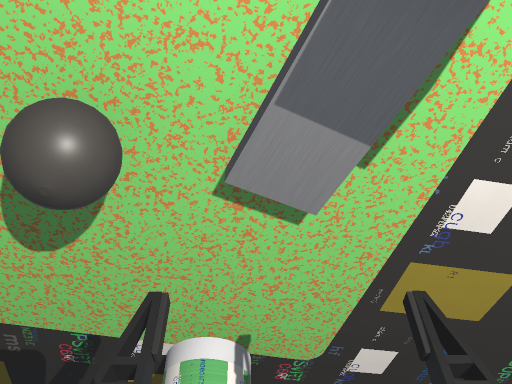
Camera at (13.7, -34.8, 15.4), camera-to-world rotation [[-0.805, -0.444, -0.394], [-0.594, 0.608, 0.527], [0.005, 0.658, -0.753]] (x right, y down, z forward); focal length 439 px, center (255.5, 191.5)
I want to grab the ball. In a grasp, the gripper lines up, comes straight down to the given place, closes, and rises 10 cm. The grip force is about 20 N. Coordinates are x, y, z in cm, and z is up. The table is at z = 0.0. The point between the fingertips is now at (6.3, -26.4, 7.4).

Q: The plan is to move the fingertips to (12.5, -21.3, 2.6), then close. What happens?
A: It slips out as the fingers close.
